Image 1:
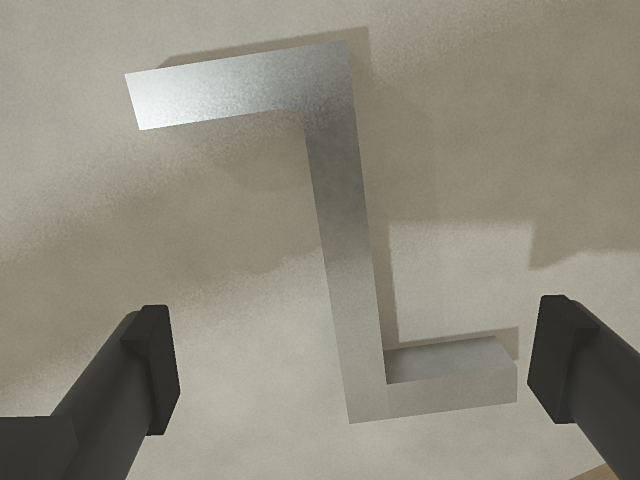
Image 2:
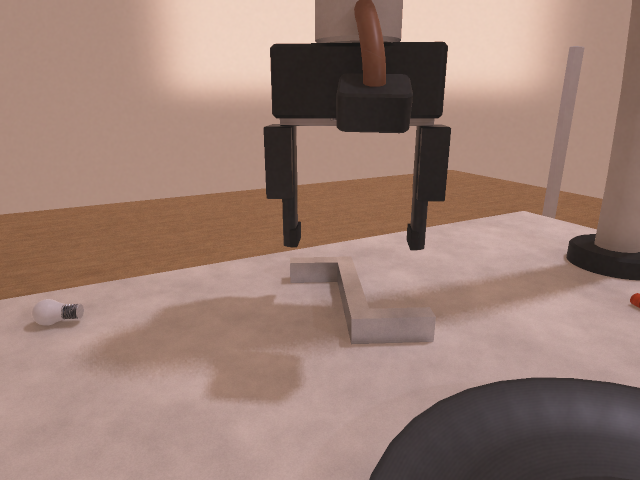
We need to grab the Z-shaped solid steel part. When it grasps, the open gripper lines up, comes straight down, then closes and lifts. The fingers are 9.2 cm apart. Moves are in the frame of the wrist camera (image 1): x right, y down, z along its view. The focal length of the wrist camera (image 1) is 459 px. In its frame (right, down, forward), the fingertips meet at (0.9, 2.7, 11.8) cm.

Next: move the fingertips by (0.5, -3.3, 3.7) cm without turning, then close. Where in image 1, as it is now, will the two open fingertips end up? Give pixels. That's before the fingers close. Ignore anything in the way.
(223, 224) and (496, 218)

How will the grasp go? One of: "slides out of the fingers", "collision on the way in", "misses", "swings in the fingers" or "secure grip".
secure grip

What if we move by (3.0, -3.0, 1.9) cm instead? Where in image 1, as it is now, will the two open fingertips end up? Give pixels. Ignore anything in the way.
(295, 235) and (601, 228)
